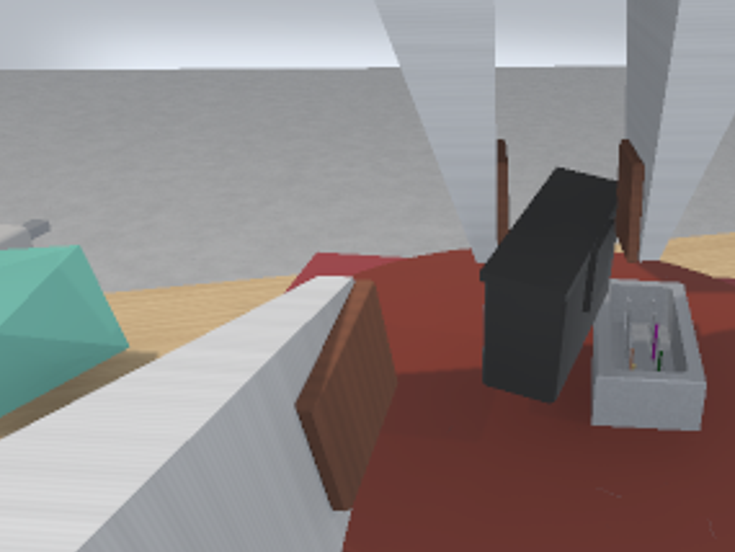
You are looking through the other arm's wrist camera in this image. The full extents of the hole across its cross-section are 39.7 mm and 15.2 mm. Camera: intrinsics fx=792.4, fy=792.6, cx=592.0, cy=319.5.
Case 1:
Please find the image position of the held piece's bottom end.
(550, 333)

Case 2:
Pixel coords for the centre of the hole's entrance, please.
(645, 324)

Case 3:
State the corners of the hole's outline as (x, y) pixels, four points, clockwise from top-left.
(609, 283), (671, 287), (688, 373), (612, 368)

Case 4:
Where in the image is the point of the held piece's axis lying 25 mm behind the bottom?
(560, 228)

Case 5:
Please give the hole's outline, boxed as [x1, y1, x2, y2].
[609, 283, 688, 373]

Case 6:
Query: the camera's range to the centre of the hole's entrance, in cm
17.5 cm

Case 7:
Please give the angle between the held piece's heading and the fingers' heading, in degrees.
10.9°

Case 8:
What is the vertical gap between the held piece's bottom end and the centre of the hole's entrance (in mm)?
4 mm

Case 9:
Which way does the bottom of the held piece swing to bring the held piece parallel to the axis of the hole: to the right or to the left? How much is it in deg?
right, 3.0°

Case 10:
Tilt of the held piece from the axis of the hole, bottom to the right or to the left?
left

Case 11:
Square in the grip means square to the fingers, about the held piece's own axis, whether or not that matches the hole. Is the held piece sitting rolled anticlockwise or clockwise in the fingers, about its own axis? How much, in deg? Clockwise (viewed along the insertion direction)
clockwise, 22.9°

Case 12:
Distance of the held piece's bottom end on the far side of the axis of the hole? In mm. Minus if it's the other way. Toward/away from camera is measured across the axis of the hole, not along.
-15

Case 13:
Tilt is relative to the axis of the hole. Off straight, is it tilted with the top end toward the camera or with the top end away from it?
Top toward

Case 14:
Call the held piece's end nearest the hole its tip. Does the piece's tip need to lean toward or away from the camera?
It needs to lean toward the camera.

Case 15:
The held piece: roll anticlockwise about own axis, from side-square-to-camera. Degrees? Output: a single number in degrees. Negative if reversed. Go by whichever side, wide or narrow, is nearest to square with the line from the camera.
-15.0

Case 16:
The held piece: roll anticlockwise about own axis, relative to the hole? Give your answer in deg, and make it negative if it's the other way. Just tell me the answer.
-14.9

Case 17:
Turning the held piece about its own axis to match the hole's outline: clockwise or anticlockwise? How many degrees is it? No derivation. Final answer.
anticlockwise, 14.9°
